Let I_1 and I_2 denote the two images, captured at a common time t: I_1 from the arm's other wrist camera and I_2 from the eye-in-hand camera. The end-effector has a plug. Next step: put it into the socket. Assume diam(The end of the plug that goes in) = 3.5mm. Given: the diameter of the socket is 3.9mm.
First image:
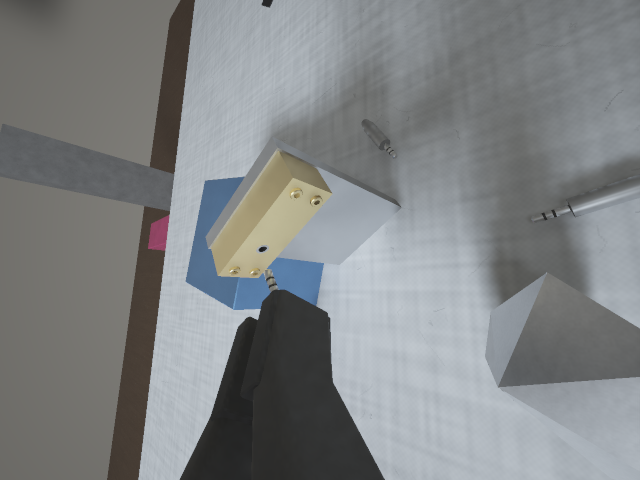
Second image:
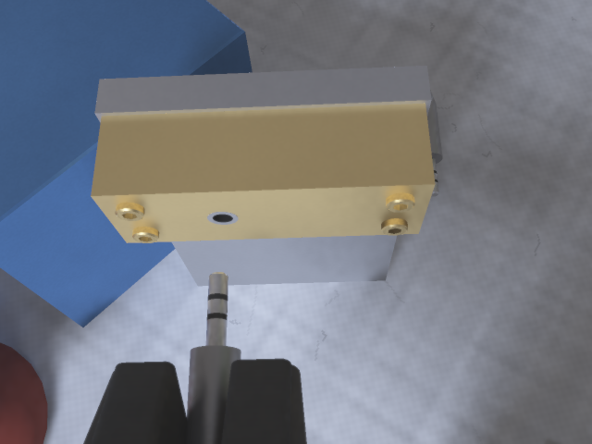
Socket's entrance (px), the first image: [262, 249]
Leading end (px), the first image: [267, 270]
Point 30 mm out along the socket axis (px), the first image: [284, 308]
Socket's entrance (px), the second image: [222, 218]
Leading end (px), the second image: [218, 274]
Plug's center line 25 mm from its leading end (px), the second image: [213, 417]
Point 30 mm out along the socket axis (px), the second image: [217, 377]
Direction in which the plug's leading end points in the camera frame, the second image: [-0.01, -0.91, 0.41]
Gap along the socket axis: 11.9 mm
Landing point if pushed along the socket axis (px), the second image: [221, 214]
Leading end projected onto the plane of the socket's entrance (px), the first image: [259, 248]
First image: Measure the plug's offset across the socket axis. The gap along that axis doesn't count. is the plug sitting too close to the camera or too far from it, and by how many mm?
too close to the camera, 1.1 mm
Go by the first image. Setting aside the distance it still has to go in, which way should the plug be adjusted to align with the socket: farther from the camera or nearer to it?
Farther
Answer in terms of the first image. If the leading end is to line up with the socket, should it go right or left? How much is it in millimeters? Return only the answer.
Right, 1.3 mm
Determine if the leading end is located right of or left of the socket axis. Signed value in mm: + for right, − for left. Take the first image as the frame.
-1.3
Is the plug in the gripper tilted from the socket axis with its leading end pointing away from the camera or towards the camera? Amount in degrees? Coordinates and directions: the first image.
0°
